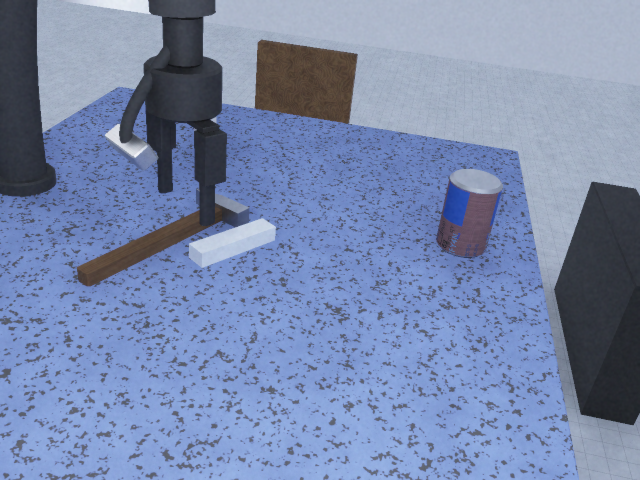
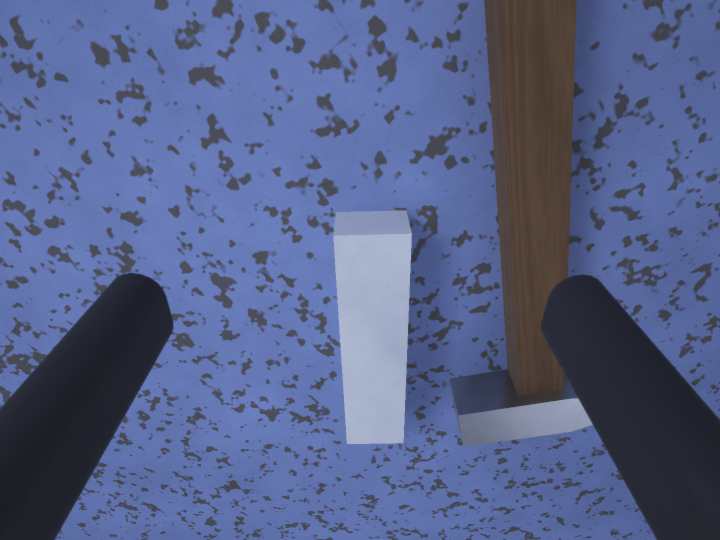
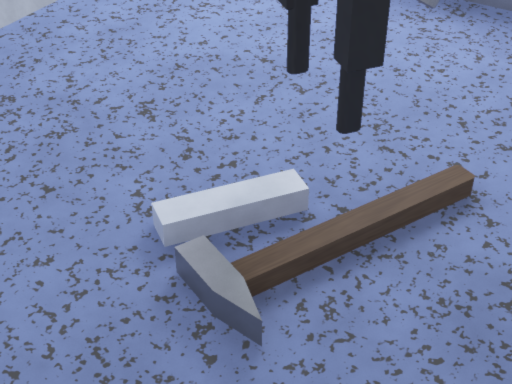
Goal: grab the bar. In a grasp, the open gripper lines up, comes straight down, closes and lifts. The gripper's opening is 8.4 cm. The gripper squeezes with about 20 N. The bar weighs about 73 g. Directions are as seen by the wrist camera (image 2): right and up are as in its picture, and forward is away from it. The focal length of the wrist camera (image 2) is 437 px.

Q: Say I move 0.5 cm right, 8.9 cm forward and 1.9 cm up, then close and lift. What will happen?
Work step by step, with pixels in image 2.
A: Open fingertips: (272, 245) and (467, 245)
Their height above the table: 0.6 cm
Way in: clear.
The fingers overlap it by 1.6 cm from their tips.
Width at the pads: 2.9 cm
Once gripped, the pads press on it head-on.
Weight: about 73 g
Center of mass: (373, 340), 4.8 cm horizontally from the middle of where it's gripped
The pads can hold that.
Answer: It's held firmly, and lifts cleanly.

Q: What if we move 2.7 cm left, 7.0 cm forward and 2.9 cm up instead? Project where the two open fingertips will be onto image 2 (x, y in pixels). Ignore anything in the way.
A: (179, 216) and (396, 217)

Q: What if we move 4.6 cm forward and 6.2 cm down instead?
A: (231, 482) and (484, 483)

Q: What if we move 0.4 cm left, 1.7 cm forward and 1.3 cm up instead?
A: (182, 252) and (501, 253)

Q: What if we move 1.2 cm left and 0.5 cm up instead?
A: (116, 282) and (488, 283)

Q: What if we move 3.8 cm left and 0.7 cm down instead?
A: (3, 338) and (375, 339)

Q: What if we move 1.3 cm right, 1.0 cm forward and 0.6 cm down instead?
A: (243, 328) and (580, 329)

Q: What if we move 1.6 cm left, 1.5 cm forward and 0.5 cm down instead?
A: (135, 320) and (459, 321)

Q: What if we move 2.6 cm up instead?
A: (171, 191) and (543, 192)
